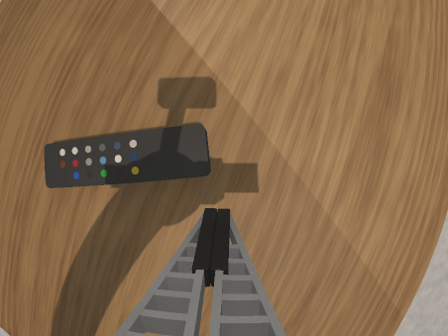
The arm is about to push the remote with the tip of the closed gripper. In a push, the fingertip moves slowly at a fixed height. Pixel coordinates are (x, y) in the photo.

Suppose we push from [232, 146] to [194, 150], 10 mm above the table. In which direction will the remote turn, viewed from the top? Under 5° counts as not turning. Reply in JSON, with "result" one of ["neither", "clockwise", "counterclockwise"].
{"result": "neither"}
